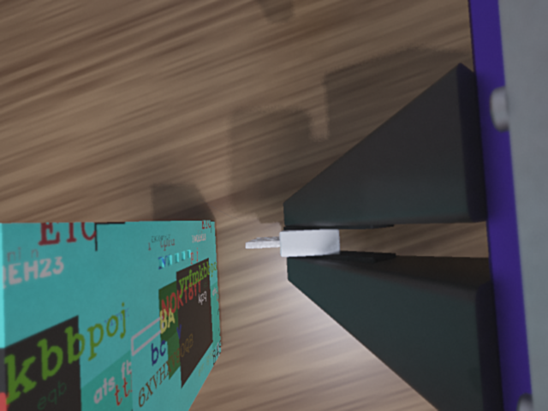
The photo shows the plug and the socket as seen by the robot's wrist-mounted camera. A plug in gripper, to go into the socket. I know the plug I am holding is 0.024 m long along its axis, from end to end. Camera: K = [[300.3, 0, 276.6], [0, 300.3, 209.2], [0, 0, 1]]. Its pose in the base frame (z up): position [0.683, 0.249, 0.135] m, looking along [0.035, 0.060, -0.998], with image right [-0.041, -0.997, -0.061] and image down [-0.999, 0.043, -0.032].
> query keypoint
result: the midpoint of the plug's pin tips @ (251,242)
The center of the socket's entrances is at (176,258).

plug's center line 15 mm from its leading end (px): (302,239)

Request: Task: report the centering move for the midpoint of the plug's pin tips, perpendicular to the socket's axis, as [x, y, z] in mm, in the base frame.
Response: [-3.4, -0.1, 1.4]

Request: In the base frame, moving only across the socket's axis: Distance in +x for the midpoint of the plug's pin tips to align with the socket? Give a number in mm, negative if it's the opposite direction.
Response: -3
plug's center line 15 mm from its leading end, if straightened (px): (302,239)
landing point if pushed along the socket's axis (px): (178,246)
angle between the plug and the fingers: 46.9°
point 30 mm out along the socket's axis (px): (277,252)
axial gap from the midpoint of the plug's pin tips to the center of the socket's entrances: 22 mm

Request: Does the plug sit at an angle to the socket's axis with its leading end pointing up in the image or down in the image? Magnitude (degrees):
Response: 0.1° up

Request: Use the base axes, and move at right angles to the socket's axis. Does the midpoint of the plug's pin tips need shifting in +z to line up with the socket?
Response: yes

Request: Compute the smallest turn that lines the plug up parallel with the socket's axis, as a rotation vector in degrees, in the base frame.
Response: [0, 0, 0]

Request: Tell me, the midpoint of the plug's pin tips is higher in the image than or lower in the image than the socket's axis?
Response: higher

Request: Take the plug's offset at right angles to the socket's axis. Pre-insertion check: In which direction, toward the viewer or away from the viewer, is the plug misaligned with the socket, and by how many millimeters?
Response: Away from the viewer, 1 mm

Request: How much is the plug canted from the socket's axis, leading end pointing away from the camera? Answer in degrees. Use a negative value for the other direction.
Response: 0.0
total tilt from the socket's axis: 0.1°
